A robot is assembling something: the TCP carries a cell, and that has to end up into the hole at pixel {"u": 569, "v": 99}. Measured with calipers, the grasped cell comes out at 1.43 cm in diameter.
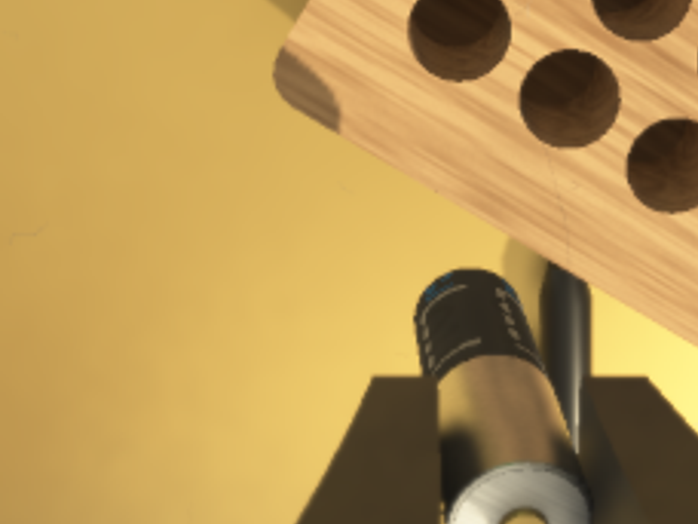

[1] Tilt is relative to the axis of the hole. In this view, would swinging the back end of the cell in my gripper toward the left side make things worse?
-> No

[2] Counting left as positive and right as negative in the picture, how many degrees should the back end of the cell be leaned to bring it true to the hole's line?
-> 4°

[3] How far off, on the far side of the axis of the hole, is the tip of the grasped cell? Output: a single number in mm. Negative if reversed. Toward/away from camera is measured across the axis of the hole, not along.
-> 19.3

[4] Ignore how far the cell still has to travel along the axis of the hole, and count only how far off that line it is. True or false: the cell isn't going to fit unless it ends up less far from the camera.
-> True

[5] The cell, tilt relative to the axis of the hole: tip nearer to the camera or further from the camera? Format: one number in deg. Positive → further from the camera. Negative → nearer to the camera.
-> -1

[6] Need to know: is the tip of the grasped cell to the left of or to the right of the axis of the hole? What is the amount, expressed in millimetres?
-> 20.4 mm left

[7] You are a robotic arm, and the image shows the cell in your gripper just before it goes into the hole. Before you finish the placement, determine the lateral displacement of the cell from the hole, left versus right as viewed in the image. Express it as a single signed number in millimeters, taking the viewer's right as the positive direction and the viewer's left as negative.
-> -20.4 mm
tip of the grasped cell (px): (468, 317)
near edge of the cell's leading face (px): (455, 268)
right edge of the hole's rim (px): (619, 88)
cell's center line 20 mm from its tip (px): (485, 385)
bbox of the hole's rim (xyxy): [518, 49, 620, 149]
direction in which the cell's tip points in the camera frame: [-0.08, -0.31, 0.95]
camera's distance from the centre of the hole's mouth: 17.5 cm

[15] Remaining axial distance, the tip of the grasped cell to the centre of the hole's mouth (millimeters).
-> Unclear from nearly end-on: about 9 to 28 mm. A side view would help.
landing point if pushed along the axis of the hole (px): (463, 253)
